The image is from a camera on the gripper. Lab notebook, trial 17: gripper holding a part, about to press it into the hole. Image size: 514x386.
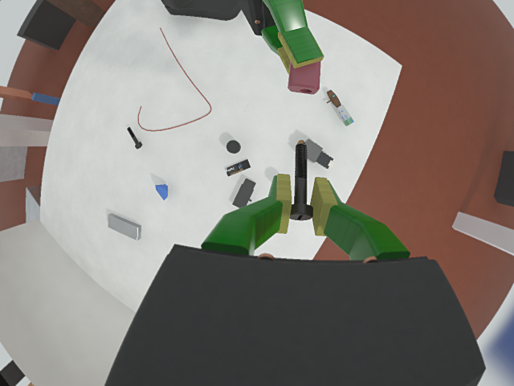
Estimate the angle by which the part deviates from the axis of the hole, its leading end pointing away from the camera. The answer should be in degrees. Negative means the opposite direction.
33

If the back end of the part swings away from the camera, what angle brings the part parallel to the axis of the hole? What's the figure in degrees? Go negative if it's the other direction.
33

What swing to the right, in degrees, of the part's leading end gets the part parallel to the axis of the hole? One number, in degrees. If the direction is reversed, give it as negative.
5

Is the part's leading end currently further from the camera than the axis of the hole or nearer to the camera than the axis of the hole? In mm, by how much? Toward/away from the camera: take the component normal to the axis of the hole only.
Can't tell exactly from this view: probably between 10.0 mm nearer and 0.0 mm. A closer look or another angle would help.

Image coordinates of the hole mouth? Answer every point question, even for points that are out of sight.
(305, 91)

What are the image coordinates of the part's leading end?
(301, 146)

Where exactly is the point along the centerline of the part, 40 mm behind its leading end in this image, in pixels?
(300, 202)

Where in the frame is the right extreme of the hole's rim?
(311, 91)

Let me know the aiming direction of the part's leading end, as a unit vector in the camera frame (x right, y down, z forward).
[0.10, -0.91, 0.40]

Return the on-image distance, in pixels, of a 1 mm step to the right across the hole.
1.4

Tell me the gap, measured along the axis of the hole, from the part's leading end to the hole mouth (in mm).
40.0 mm

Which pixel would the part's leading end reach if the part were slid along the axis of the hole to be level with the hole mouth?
(306, 90)

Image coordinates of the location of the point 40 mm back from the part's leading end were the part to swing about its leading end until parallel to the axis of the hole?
(293, 203)
